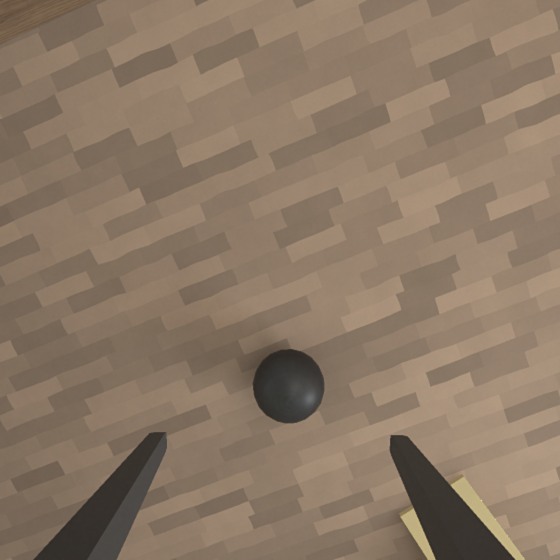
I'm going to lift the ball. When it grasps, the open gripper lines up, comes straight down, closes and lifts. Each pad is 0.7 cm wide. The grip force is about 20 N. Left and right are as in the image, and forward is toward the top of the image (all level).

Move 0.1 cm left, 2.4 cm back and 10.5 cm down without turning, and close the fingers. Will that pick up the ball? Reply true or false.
true

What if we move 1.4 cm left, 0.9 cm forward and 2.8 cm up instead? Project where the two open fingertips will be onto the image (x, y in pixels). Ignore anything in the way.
(79, 472) and (368, 475)

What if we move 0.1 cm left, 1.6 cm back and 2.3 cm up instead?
(142, 535) and (408, 538)

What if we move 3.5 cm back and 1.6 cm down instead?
(183, 494) and (374, 496)

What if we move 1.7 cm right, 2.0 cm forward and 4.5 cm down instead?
(231, 342) and (399, 344)

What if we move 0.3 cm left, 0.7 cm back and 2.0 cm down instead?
(176, 426) and (367, 429)

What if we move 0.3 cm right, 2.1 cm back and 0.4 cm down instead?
(180, 485) and (391, 488)

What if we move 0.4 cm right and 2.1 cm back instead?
(180, 494) and (397, 497)

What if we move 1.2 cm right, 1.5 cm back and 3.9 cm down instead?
(221, 420) and (390, 422)
